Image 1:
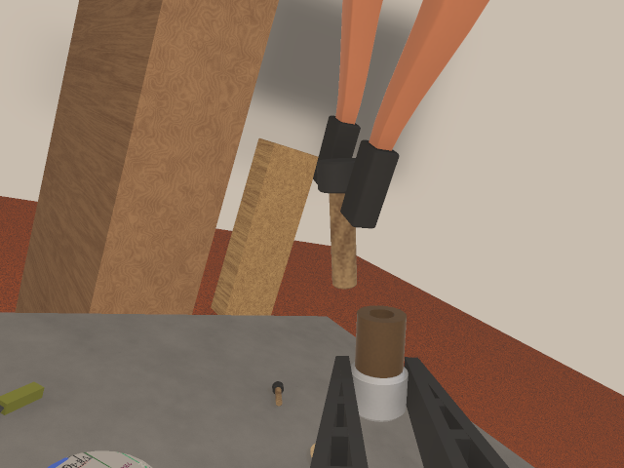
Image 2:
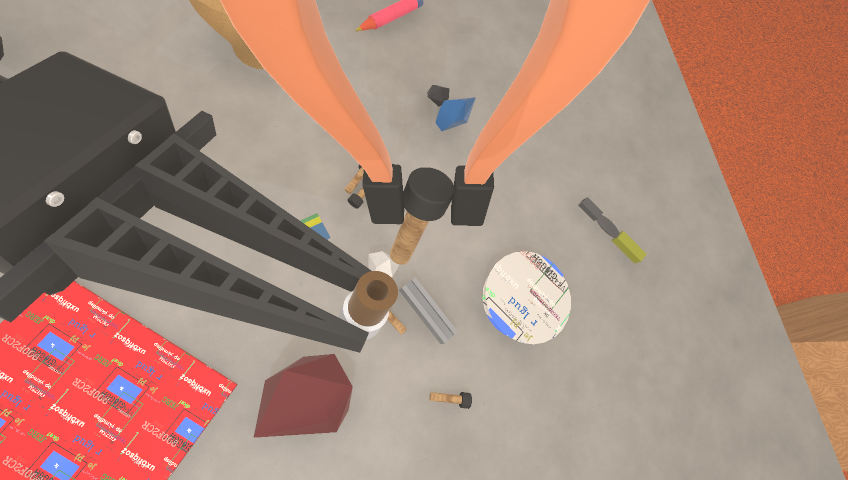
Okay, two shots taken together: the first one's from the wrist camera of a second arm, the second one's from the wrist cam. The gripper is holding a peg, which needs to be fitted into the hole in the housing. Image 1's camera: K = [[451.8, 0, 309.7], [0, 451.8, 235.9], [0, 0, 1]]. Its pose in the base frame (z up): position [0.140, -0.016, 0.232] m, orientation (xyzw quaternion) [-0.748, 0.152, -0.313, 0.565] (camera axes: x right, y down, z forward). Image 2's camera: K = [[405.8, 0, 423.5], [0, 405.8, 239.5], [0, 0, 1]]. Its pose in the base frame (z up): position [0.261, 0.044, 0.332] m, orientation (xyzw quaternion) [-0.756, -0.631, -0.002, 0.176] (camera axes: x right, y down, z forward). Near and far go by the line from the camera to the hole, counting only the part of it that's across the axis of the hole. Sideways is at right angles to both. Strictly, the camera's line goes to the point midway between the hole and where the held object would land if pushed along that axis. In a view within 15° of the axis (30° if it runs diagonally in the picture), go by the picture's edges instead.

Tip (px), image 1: [344, 285]
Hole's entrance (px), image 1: [381, 313]
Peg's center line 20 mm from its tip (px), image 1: [342, 218]
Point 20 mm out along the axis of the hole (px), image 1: [385, 247]
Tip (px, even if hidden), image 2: [399, 256]
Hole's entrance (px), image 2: [377, 290]
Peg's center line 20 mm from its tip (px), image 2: [415, 220]
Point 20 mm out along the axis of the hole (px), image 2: [392, 264]
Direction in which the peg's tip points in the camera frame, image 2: [-0.29, 0.57, 0.77]
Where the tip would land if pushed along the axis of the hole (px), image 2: [393, 266]
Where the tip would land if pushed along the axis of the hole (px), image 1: [343, 311]
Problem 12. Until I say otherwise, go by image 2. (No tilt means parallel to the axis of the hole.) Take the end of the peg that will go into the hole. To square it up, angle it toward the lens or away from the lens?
Away from the lens
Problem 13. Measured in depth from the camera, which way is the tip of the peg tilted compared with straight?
Toward the camera
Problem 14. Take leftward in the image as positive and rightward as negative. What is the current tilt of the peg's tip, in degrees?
-3.8°
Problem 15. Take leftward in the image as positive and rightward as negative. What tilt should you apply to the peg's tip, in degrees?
3.8°
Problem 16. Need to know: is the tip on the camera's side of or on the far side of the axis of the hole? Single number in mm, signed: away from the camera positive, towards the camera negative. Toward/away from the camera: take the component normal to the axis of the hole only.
11.1
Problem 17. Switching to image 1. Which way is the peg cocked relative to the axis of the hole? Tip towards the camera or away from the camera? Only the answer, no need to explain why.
Away
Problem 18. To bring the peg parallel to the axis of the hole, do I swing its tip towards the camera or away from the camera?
Towards
